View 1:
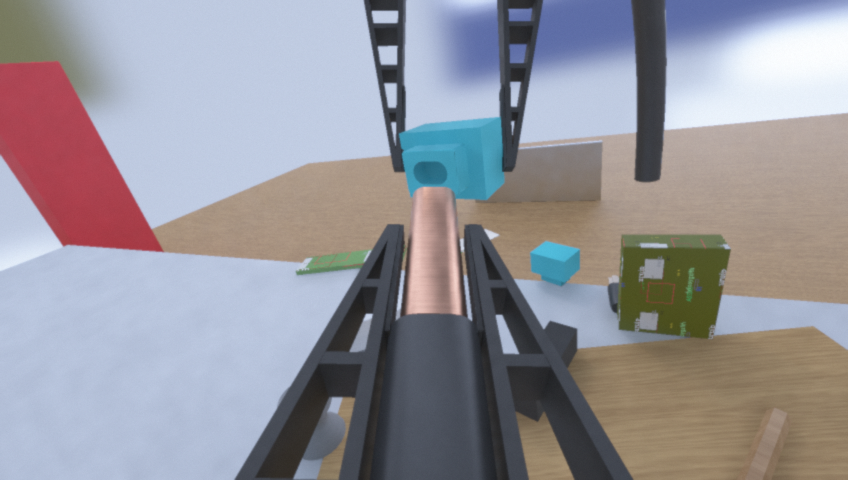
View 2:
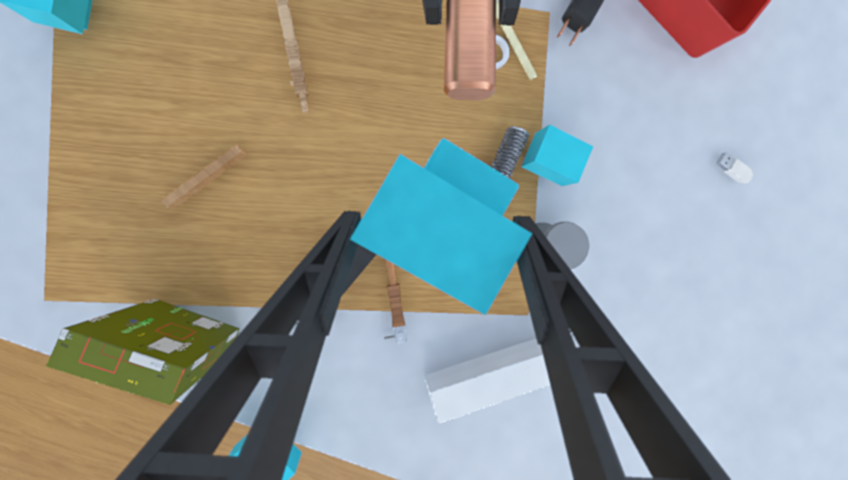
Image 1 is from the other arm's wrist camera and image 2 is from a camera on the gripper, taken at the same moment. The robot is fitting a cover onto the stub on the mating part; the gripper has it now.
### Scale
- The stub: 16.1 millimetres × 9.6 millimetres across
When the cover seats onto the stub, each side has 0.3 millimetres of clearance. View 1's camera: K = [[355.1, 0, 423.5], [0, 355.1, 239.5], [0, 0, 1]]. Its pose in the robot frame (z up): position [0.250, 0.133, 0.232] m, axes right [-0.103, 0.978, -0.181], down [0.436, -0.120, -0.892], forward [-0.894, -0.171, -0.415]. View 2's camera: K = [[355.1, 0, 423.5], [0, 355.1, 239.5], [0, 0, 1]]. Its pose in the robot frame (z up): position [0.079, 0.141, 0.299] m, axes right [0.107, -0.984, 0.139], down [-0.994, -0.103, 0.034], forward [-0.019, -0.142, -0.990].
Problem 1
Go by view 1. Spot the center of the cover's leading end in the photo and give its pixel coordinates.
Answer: (429, 173)

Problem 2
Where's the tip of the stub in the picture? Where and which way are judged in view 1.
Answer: (434, 196)

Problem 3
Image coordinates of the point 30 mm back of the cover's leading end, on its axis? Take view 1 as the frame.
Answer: (459, 155)

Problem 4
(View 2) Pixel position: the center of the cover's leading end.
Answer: (473, 167)

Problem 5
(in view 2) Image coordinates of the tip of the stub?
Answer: (469, 94)

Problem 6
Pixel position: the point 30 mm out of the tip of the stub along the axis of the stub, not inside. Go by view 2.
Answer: (467, 187)

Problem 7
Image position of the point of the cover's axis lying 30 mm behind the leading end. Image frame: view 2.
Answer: (424, 252)

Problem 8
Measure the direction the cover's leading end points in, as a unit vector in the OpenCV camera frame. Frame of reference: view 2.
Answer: [0.50, -0.87, 0.02]

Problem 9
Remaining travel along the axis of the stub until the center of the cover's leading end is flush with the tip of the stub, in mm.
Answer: 23 mm

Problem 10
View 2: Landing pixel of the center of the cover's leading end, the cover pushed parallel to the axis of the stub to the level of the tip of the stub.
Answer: (475, 95)

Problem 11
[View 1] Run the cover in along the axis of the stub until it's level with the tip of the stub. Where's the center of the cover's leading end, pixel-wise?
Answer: (429, 198)

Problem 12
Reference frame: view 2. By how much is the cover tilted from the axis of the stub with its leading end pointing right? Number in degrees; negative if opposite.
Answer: 28

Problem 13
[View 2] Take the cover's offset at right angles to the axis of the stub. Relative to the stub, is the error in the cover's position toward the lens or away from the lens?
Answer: Away from the lens

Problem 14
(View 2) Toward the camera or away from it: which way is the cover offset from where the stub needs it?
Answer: Away

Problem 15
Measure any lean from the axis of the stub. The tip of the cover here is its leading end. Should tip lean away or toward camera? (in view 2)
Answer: away

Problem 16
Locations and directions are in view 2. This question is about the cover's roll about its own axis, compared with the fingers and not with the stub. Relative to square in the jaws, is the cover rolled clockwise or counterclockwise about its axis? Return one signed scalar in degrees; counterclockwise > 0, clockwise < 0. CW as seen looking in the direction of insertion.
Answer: -9

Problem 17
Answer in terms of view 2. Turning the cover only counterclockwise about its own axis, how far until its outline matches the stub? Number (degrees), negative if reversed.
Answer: 11

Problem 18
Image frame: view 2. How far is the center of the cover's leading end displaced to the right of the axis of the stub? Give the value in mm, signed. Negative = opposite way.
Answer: 2

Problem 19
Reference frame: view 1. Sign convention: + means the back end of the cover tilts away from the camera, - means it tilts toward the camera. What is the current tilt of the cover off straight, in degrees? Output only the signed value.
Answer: +5
